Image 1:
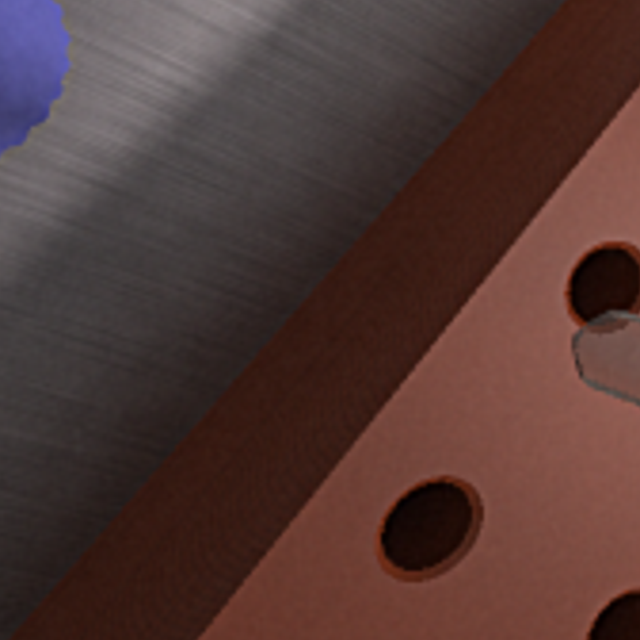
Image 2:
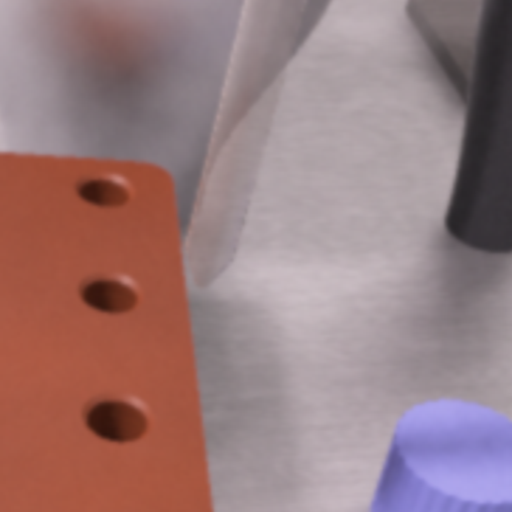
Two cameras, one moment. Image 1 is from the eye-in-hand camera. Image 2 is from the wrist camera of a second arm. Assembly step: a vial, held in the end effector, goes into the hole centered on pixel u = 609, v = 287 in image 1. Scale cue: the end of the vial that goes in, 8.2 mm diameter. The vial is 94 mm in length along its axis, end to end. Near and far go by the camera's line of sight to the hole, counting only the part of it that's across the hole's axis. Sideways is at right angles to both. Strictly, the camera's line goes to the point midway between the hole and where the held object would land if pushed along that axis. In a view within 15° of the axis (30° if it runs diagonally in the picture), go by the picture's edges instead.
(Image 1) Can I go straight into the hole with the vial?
No. Swing the vial's tail end 4° down in the image, pivoting on its tip. Shift the vial 6.8 mm up in the image and 13.0 mm farther from the camera. Then slide it straight in.
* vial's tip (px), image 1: (579, 340)
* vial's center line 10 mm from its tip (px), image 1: (624, 355)
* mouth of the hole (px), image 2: (117, 416)
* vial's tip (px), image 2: (201, 284)
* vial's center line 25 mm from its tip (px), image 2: (233, 163)
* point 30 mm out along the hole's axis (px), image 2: (140, 277)
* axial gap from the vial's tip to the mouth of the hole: 22.3 mm
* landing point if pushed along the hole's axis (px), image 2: (181, 385)
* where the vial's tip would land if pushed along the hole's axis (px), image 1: (498, 299)
